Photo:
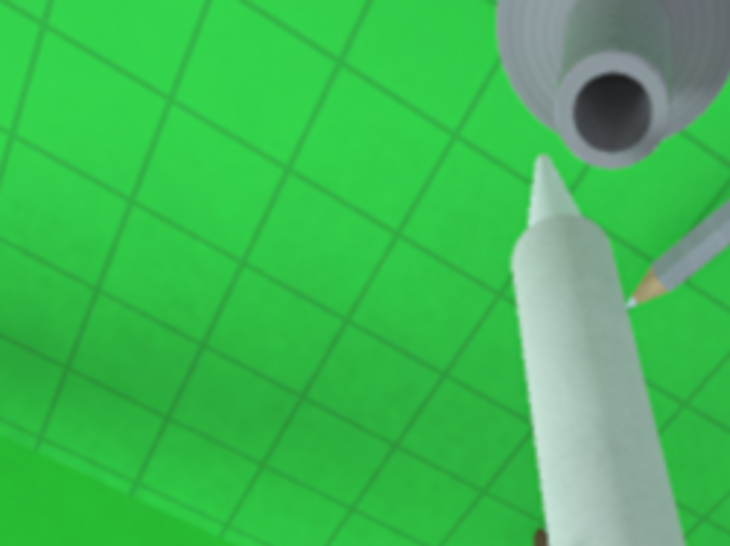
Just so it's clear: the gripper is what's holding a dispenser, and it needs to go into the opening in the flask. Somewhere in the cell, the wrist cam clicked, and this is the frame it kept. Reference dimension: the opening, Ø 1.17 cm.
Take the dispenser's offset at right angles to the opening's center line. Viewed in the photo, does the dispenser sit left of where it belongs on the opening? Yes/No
Yes

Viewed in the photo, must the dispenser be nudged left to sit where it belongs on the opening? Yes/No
No

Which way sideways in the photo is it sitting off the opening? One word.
left

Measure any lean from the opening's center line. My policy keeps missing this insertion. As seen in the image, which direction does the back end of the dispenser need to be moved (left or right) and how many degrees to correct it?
Left, 9 degrees

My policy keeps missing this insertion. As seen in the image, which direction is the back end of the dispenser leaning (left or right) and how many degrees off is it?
Right, 9 degrees

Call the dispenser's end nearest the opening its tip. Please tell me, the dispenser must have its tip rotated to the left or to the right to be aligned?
To the right.

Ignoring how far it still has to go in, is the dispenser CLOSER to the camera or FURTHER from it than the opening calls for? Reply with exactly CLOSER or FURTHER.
FURTHER

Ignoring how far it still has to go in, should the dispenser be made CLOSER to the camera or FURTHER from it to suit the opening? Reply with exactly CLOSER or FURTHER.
CLOSER
